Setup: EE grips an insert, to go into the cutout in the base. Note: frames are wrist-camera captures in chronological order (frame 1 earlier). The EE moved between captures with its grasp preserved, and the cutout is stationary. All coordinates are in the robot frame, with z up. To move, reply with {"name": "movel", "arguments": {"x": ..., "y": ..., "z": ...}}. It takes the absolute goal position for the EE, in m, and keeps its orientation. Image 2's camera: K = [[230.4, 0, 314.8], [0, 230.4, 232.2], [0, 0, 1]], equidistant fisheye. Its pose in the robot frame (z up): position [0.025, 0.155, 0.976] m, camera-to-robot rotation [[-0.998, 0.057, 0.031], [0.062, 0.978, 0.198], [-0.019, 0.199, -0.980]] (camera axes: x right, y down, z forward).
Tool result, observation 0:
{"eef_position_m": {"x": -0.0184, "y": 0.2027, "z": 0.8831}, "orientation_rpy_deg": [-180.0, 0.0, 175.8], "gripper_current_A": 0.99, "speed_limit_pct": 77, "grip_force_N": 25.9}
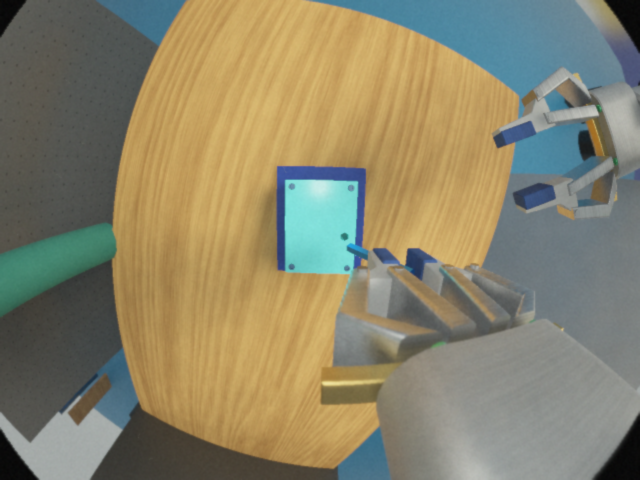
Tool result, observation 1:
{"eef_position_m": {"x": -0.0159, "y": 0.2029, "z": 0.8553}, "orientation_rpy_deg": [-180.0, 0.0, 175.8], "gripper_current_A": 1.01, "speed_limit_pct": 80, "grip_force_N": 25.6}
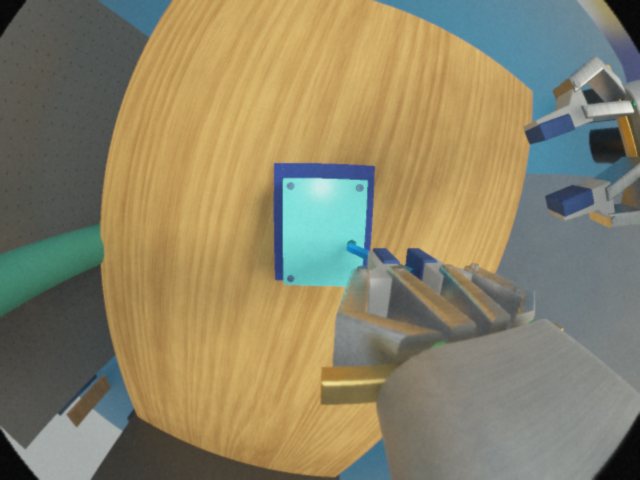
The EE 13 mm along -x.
{"name": "movel", "arguments": {"x": -0.0289, "y": 0.2029, "z": 0.8553}}
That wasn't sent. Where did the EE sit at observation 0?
{"x": -0.0184, "y": 0.2027, "z": 0.8831}
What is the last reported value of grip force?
25.6 N
